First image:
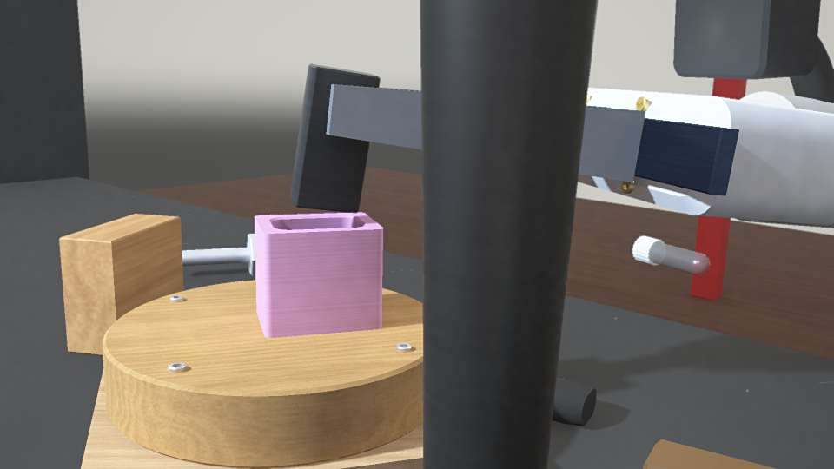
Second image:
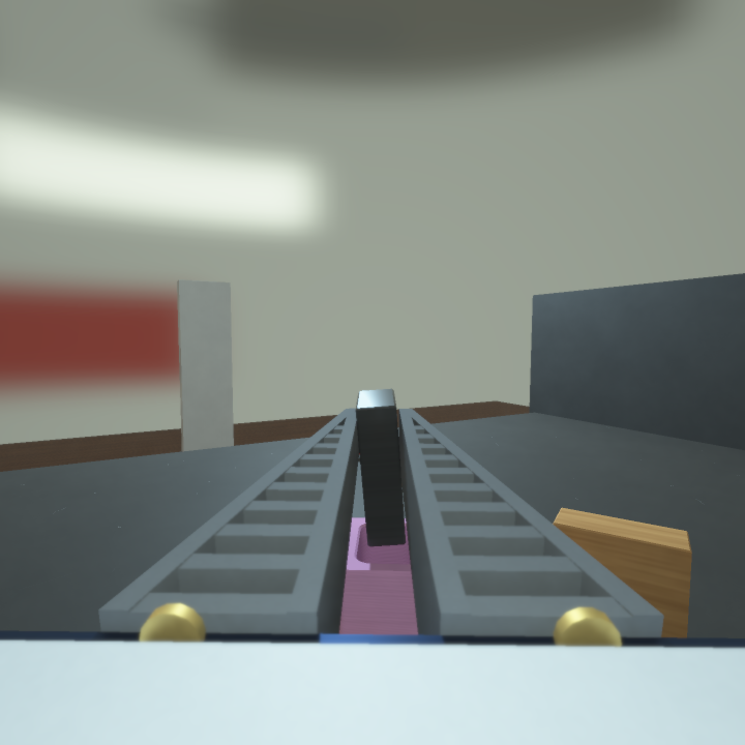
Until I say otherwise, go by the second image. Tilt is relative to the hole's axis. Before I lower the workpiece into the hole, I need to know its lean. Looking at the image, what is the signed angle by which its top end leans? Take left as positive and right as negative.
4°
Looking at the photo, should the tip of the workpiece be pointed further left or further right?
It should be pointed further left.
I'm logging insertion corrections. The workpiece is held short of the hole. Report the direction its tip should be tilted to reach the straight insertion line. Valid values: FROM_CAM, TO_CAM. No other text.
TO_CAM
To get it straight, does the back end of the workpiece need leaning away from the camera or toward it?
Away from the camera
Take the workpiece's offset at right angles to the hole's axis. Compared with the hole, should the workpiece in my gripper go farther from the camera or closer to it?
It should go farther from the camera.
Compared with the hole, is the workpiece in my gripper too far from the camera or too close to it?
It's too close to the camera.
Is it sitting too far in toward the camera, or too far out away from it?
Too far in toward the camera
